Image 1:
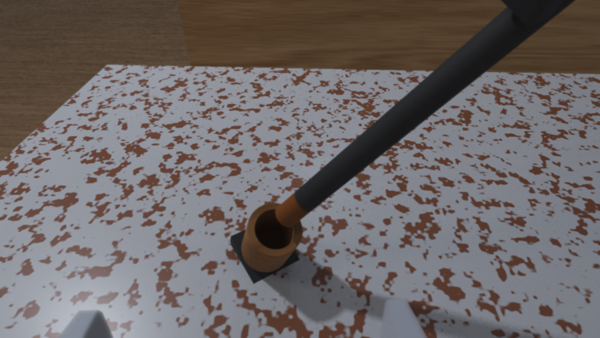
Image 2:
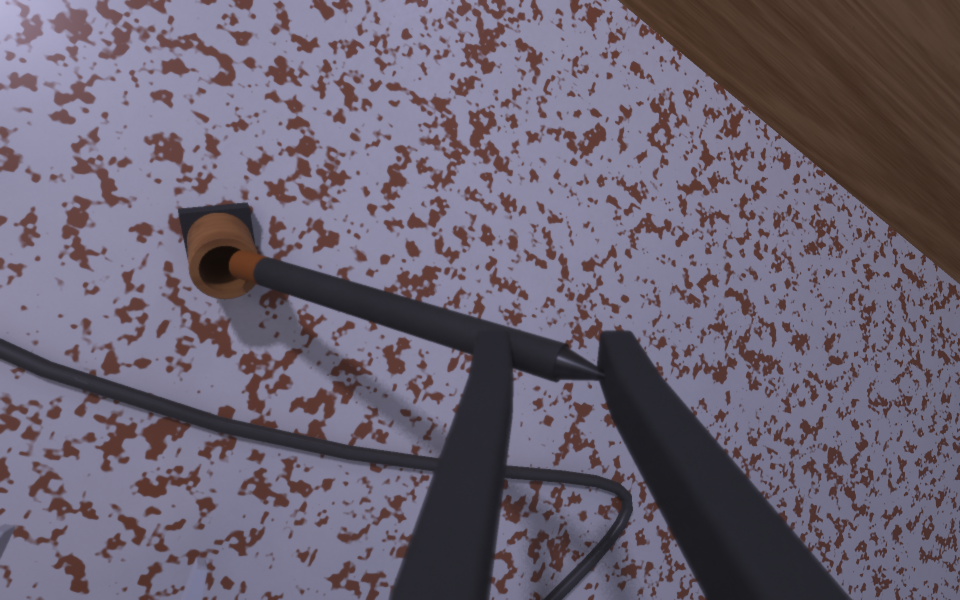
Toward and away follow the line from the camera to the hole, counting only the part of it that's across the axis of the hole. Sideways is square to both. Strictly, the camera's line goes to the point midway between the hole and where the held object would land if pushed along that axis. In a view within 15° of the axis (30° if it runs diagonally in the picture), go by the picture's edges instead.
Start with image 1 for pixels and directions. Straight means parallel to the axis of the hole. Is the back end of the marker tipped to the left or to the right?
right
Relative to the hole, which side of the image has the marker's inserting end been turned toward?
Left
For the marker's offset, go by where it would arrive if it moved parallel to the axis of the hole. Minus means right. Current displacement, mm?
-1.1 mm
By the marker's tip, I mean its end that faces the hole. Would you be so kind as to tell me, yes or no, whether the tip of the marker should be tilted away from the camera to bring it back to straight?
Yes
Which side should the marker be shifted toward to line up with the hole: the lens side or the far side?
the lens side
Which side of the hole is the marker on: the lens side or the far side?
the far side
